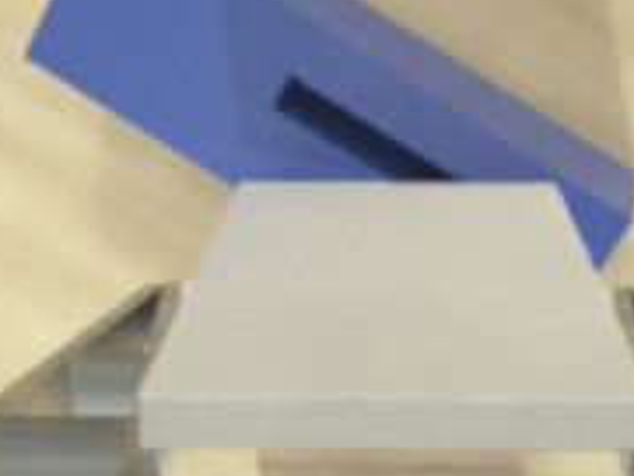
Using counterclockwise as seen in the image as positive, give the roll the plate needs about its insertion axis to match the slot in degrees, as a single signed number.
-30
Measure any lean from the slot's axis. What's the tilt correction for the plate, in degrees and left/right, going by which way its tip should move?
10° right
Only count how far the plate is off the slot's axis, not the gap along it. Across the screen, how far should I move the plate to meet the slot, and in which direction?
1 mm to the right
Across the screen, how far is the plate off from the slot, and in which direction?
1 mm to the left
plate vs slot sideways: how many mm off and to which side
1 mm, left
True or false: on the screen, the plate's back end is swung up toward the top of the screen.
False
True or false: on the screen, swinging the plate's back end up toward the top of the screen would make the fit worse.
False
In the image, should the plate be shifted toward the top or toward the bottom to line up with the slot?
Toward the top
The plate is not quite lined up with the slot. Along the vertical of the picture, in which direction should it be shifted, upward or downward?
Upward
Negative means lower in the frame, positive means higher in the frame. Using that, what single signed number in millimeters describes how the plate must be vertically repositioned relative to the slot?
+3 mm
